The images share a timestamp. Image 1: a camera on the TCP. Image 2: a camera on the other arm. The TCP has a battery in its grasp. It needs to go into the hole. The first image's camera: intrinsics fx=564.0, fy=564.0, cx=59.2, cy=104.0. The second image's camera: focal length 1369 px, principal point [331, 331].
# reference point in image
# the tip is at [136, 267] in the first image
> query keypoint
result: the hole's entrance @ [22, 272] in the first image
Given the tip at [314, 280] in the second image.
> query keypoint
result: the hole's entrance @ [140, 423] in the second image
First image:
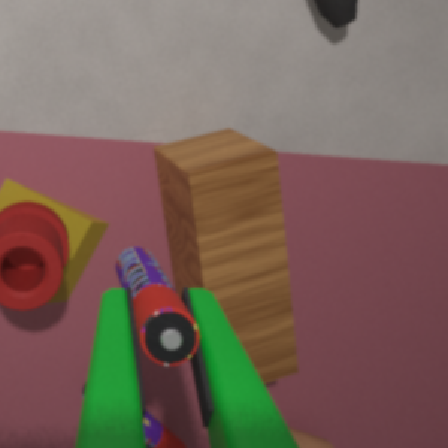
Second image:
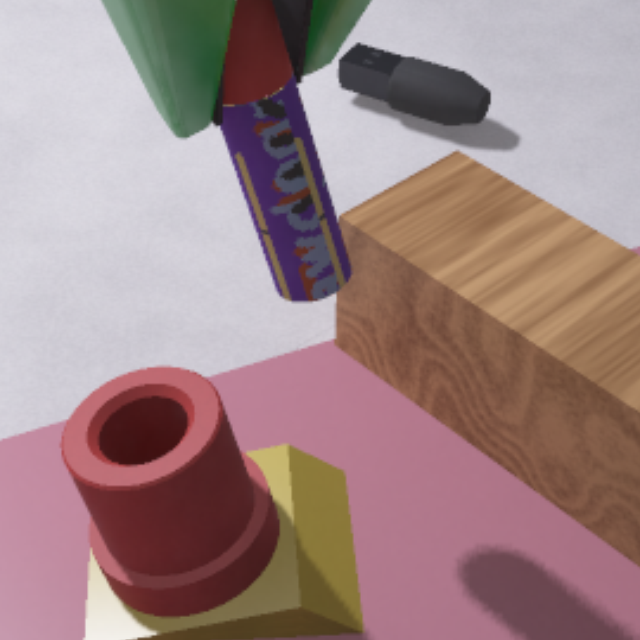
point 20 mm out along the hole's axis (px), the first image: [16, 306]
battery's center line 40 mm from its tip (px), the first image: [166, 328]
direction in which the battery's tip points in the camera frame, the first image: [0.00, 0.00, 1.00]
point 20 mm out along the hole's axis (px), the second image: [91, 309]
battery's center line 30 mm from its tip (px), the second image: [251, 83]
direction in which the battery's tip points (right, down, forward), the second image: [0.25, 0.77, 0.59]
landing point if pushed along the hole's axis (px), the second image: [320, 301]
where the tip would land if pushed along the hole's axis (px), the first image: [134, 261]
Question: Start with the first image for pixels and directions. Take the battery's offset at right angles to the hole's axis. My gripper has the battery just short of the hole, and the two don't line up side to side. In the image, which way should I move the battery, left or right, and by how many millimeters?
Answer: Left, 29.6 mm
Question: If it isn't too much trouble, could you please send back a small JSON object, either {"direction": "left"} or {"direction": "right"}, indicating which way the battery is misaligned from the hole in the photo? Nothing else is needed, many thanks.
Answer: {"direction": "right"}
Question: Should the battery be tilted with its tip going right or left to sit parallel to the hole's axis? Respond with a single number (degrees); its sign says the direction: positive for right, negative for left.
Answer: 1
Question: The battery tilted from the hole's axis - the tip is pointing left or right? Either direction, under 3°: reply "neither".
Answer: neither
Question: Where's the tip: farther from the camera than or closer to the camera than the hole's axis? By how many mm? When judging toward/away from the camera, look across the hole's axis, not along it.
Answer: closer, 0.4 mm
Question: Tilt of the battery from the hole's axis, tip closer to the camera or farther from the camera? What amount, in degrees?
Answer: farther, 6°
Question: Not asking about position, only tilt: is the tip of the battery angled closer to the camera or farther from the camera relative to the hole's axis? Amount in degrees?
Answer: farther, 6°
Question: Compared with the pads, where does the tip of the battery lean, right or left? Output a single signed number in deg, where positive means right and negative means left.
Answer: 0
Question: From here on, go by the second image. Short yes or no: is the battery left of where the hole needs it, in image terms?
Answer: No
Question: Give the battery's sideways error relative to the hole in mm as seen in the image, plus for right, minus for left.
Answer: +27.5 mm
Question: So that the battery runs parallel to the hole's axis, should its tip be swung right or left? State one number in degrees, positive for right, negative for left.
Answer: -1
